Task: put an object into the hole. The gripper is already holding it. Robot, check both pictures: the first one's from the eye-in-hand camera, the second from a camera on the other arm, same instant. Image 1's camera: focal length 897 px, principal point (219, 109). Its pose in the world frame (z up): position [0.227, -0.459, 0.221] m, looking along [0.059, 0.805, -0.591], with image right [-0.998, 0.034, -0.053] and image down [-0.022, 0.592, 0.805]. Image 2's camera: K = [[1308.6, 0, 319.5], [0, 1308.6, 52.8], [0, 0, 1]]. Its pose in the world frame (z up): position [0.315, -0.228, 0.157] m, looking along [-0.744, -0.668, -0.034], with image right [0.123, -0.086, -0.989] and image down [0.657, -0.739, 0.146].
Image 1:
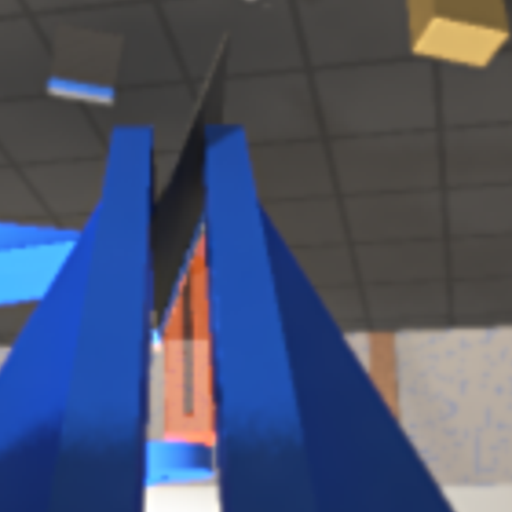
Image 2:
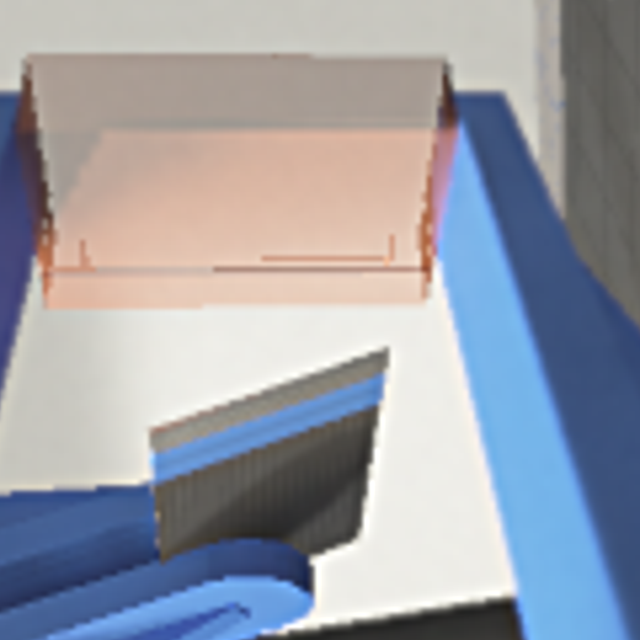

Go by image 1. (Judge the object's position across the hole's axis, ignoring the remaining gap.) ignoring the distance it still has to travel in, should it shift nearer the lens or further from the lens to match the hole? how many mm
nearer the lens, 3.4 mm
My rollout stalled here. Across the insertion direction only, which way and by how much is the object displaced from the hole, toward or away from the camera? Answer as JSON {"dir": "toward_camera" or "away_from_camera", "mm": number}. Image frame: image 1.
{"dir": "away_from_camera", "mm": 3.4}
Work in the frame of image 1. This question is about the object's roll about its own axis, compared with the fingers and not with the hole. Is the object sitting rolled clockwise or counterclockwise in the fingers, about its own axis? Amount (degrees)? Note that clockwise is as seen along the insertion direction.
Clockwise, 20 degrees
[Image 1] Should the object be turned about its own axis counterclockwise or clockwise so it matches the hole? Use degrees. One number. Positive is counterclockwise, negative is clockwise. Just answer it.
20
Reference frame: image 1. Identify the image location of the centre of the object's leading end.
(187, 268)
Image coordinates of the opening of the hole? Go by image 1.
(188, 328)
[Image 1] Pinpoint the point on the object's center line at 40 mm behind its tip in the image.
(189, 145)
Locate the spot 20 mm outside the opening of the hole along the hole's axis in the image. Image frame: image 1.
(189, 291)
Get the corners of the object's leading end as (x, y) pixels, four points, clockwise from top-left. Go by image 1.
(212, 193), (216, 195), (160, 349), (155, 347)
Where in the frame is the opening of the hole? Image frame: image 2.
(238, 270)
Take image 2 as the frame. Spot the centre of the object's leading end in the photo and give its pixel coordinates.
(272, 389)
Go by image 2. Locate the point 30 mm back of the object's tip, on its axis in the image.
(266, 523)
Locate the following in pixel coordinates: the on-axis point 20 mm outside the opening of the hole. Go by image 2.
(237, 387)
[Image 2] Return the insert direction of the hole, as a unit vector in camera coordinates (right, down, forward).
[0.05, -0.70, -0.71]
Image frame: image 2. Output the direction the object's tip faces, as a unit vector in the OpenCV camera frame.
[0.05, -0.70, -0.71]
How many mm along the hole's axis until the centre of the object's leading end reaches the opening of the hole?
20.3 mm
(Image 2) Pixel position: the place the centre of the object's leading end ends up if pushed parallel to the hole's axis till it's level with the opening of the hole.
(276, 271)
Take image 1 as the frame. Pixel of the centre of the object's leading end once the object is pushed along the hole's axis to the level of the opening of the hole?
(187, 308)
